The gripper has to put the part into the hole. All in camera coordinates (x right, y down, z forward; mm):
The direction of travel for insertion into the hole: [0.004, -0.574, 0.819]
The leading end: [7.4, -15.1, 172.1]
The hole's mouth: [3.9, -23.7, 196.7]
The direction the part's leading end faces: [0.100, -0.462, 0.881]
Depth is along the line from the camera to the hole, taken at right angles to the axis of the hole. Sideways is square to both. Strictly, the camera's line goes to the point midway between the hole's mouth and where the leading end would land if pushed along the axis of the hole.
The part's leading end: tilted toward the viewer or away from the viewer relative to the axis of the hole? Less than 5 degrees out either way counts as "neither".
away
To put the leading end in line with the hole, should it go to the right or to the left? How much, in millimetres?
4.0 mm left
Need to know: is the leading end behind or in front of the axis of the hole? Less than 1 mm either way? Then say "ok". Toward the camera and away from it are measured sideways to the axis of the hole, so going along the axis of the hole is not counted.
in front
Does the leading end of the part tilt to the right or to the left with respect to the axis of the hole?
right
